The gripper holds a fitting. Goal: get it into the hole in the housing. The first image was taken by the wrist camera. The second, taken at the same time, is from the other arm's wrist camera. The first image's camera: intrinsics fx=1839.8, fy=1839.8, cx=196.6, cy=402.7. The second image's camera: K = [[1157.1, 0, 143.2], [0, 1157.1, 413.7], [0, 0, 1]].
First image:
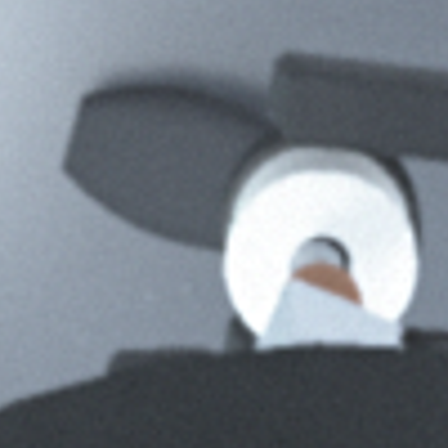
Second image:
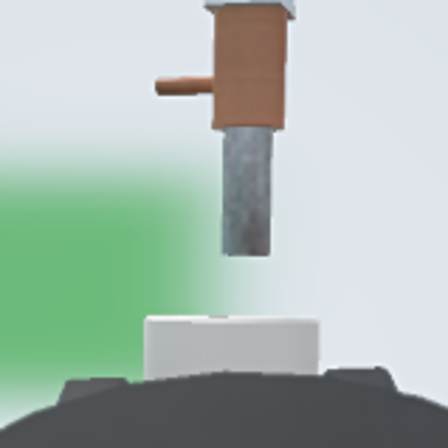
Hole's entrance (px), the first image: [320, 265]
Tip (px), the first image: [314, 267]
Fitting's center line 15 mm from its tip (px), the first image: [320, 307]
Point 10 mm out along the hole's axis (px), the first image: [321, 290]
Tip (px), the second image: [245, 255]
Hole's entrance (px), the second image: [231, 316]
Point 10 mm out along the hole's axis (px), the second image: [233, 228]
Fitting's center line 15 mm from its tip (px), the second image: [248, 121]
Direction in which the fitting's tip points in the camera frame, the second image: [-0.01, 0.99, 0.14]
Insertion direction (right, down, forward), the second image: [-0.01, 0.99, 0.10]
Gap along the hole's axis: 7.0 mm
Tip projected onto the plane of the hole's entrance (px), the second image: [244, 316]
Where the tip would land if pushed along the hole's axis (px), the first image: [314, 250]
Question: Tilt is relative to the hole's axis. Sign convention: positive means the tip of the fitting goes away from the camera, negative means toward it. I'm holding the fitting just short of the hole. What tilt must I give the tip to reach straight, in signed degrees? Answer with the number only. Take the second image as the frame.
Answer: -2
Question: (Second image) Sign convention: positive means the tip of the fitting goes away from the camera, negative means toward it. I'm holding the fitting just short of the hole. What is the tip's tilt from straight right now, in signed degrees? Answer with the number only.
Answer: 2
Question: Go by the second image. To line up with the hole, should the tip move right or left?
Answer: Left
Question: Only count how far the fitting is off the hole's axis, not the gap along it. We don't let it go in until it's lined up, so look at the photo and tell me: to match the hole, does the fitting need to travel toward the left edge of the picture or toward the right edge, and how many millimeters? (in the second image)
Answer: Toward the left edge, 1.5 mm
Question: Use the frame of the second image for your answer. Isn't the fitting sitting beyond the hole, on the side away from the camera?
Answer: Yes
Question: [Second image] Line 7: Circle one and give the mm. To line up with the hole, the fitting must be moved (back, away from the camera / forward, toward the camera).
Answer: Forward, toward the camera, 1.0 mm
